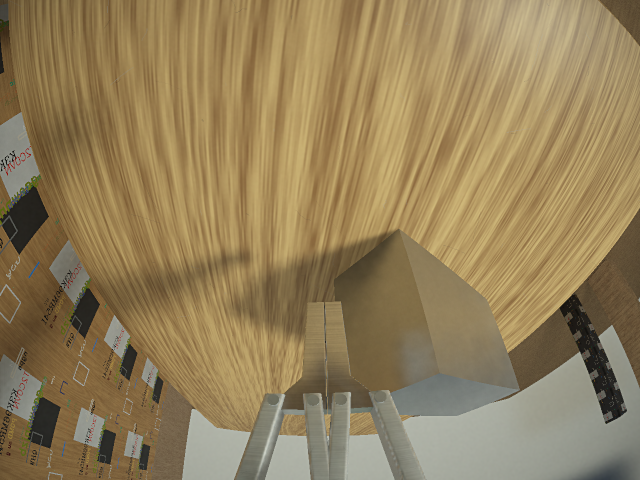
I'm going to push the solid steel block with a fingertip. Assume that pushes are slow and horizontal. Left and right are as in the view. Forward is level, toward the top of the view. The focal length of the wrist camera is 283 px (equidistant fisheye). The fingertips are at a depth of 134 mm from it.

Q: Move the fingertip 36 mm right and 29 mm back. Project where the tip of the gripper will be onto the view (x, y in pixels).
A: (385, 333)

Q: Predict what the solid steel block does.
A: It slides along with almost no turn.
